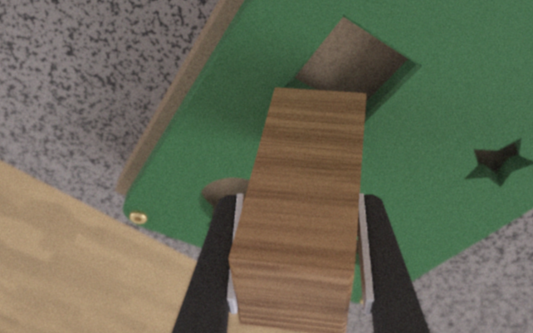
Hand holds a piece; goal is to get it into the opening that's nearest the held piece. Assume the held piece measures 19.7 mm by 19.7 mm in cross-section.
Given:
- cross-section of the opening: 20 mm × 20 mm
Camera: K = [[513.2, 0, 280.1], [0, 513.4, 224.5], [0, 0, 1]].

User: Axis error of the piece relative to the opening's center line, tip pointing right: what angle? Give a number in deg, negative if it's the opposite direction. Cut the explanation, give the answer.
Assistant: 7
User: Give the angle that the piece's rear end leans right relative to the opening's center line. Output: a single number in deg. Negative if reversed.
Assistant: -7
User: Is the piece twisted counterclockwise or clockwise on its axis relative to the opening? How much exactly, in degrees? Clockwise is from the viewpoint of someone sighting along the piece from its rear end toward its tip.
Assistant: 34° counterclockwise
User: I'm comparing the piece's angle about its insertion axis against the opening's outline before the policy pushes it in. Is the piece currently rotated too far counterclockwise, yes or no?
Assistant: Yes.
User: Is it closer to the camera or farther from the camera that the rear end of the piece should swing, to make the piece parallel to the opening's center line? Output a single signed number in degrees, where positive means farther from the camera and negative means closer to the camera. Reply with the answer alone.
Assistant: 5
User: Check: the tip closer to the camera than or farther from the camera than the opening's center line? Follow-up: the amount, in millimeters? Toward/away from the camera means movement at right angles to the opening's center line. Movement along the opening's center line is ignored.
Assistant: 9 mm farther
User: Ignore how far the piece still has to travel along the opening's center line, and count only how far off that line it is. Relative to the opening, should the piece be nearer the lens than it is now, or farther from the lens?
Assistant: Nearer
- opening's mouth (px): (351, 77)
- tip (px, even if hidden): (319, 125)
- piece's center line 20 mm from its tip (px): (309, 185)
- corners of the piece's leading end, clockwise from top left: (279, 88), (362, 94), (355, 158), (280, 152)
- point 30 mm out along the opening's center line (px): (361, 178)
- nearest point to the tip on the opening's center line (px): (352, 88)
